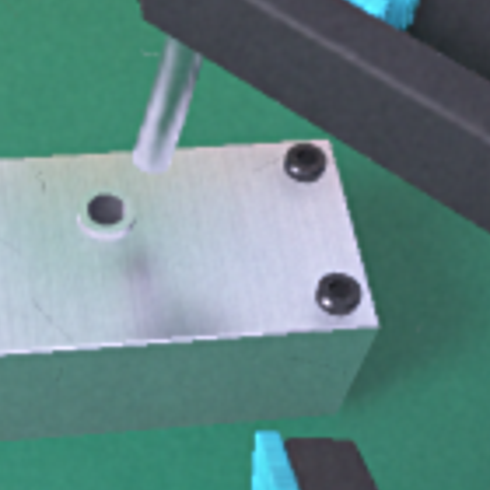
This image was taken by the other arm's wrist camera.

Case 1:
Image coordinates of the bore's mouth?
(106, 209)
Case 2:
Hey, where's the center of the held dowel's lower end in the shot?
(151, 159)
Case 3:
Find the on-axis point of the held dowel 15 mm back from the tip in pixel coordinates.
(174, 81)
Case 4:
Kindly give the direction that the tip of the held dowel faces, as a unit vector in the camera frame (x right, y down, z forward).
[-0.16, 0.51, 0.84]
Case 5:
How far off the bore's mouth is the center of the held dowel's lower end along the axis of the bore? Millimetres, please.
11.7 mm
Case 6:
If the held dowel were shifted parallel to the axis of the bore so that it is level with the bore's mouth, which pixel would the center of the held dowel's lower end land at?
(144, 209)
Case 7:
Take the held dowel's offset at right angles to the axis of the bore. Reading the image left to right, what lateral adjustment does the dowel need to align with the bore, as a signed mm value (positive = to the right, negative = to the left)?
-5.9 mm
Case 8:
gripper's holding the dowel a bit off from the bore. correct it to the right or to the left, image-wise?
to the left
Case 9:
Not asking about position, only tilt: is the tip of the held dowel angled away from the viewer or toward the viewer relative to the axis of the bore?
toward
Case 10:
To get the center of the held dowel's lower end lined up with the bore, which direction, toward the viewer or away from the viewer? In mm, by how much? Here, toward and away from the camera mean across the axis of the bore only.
toward, 0.9 mm
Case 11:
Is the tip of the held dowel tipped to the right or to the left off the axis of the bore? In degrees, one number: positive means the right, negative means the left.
-7
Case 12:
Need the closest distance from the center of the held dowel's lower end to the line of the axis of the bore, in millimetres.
6.0 mm
